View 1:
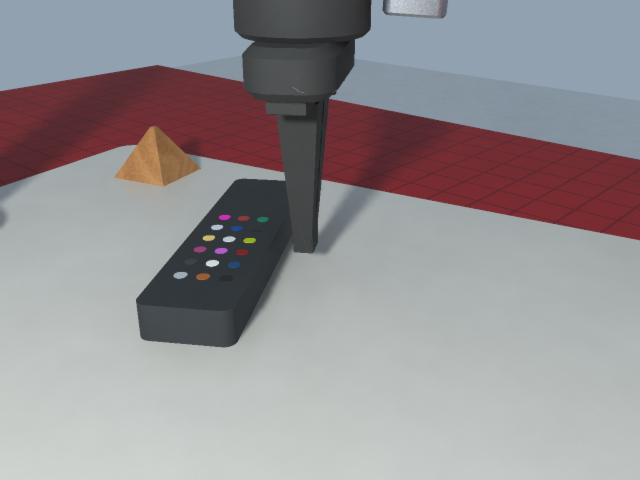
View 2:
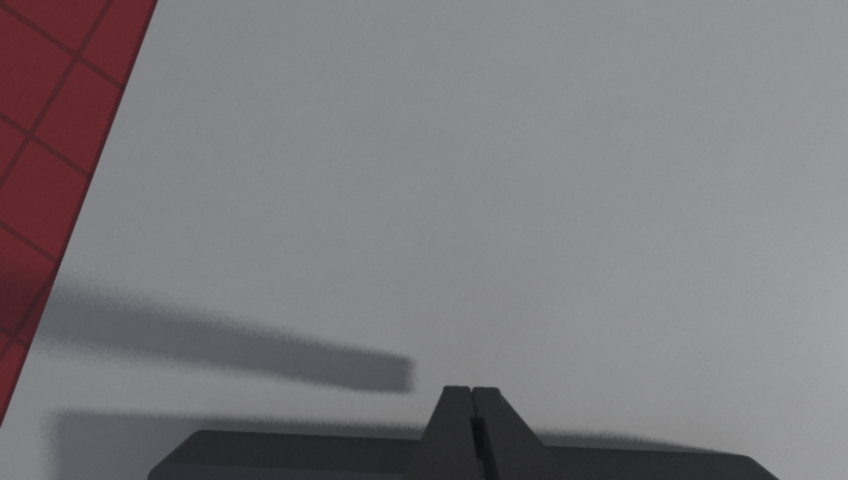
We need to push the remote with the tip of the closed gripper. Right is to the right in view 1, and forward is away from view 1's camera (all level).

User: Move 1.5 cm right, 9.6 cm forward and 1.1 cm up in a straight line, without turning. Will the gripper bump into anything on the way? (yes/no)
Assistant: no
